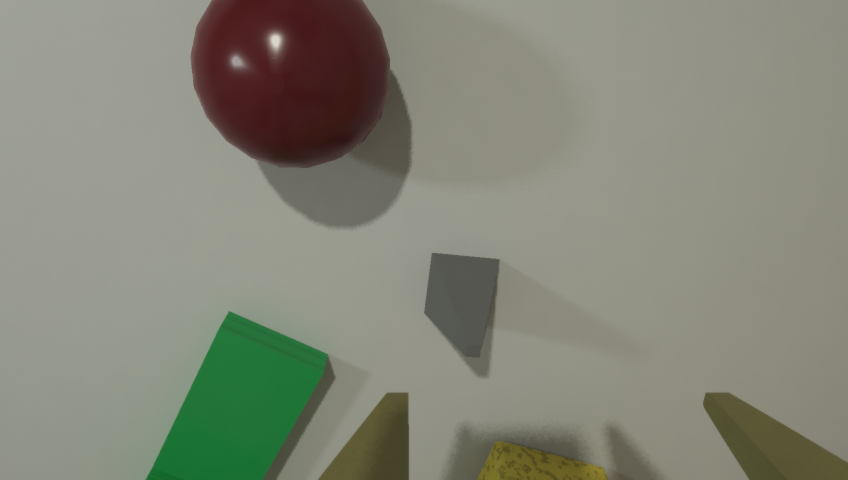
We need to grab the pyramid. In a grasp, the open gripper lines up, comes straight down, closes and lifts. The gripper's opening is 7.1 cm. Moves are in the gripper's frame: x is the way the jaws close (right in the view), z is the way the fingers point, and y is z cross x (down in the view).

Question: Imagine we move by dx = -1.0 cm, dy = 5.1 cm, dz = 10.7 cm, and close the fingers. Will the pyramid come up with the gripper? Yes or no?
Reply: Yes

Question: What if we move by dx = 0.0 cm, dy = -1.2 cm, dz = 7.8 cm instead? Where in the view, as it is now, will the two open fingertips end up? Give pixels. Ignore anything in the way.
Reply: (408, 230) and (607, 232)

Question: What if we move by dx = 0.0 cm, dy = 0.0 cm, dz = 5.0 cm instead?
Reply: (408, 299) and (630, 300)

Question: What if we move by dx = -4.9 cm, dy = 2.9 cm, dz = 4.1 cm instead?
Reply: (252, 391) and (474, 391)

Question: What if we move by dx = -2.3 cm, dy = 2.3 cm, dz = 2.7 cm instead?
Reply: (328, 403) and (568, 403)

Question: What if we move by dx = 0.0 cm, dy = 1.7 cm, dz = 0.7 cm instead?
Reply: (407, 434) and (678, 433)

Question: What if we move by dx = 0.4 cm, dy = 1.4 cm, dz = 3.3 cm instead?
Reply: (421, 367) and (655, 367)

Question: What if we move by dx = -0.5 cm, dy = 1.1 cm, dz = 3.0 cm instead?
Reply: (391, 363) and (633, 363)
